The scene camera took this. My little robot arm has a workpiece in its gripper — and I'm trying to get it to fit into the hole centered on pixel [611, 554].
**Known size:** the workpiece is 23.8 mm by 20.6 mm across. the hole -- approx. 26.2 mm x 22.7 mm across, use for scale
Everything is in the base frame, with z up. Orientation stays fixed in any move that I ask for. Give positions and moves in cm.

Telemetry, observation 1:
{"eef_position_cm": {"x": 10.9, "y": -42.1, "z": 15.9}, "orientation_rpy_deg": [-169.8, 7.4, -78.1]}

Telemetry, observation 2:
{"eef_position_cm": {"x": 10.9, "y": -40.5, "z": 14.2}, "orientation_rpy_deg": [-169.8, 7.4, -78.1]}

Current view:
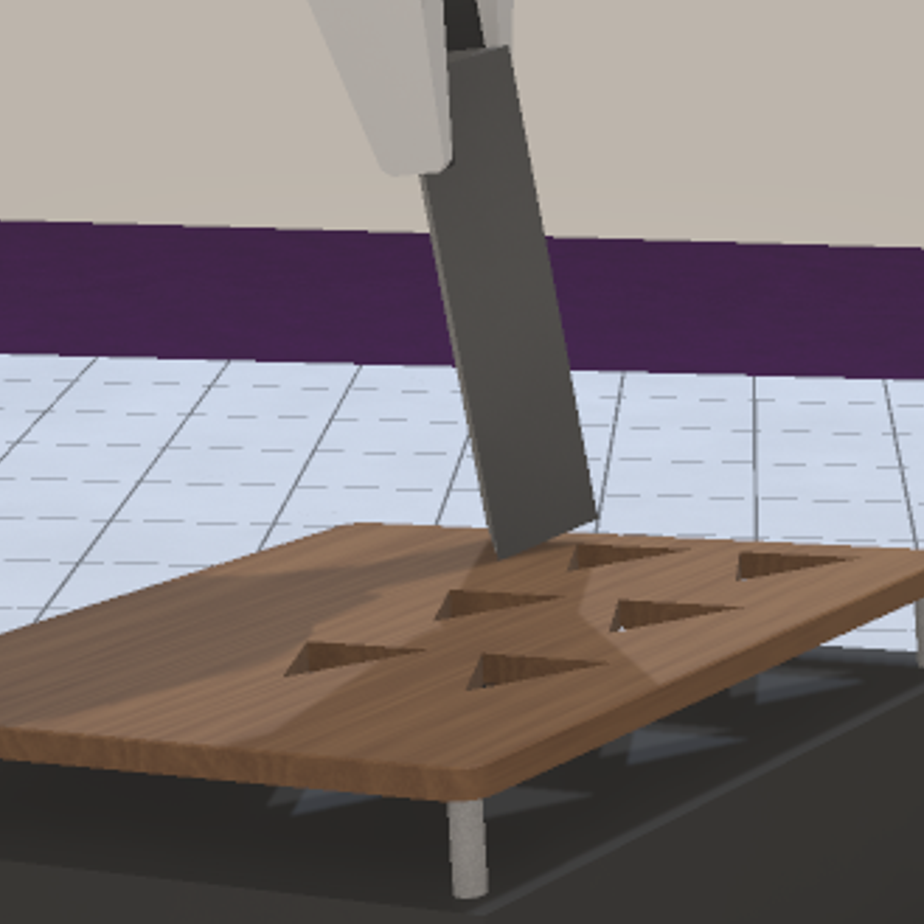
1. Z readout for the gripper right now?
14.2 cm
